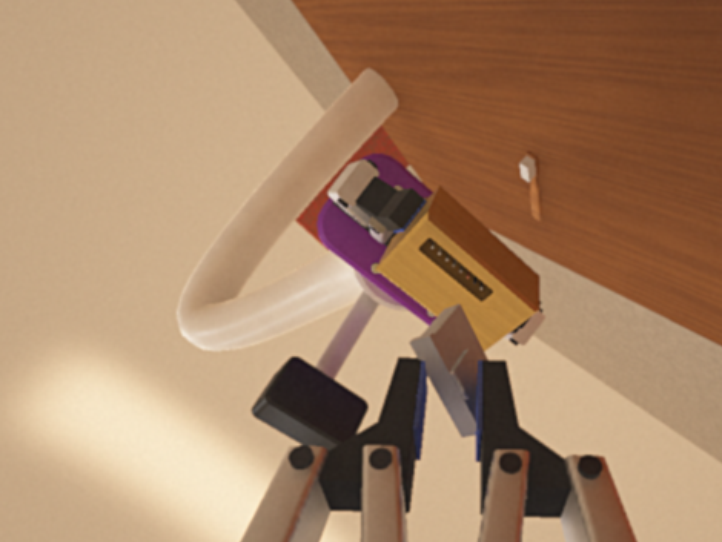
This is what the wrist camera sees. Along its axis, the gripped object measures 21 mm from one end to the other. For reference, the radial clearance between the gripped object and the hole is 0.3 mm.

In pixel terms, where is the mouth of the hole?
(456,270)
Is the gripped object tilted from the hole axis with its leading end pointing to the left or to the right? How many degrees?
Right, 14 degrees
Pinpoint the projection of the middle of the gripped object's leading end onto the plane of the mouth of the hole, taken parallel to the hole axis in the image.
(483,289)
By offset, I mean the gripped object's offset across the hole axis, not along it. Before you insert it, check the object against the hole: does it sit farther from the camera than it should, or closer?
Farther
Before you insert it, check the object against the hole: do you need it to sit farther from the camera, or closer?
Closer
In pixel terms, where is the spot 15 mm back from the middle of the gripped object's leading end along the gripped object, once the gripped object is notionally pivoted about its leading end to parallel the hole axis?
(466,386)
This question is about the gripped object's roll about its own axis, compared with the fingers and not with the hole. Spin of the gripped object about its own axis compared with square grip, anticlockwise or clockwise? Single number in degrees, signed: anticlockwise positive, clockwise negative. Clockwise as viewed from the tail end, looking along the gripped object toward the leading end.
29
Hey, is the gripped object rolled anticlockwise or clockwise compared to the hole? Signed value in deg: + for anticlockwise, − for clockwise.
-19
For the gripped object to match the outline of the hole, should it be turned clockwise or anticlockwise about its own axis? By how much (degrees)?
Anticlockwise, 19 degrees
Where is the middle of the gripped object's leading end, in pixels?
(473,348)
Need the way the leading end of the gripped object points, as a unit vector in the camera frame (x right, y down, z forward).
[0.33, -0.47, 0.82]
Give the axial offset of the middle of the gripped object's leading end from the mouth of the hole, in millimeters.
30.2 mm
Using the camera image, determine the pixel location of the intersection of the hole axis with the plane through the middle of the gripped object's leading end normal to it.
(441,327)
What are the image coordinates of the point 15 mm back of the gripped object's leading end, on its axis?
(454,377)
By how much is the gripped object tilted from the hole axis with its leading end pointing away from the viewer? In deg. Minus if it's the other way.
6
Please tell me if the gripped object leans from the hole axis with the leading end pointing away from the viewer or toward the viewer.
Away
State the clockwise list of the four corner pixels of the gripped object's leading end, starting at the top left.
(443,308), (460,302), (502,386), (485,390)
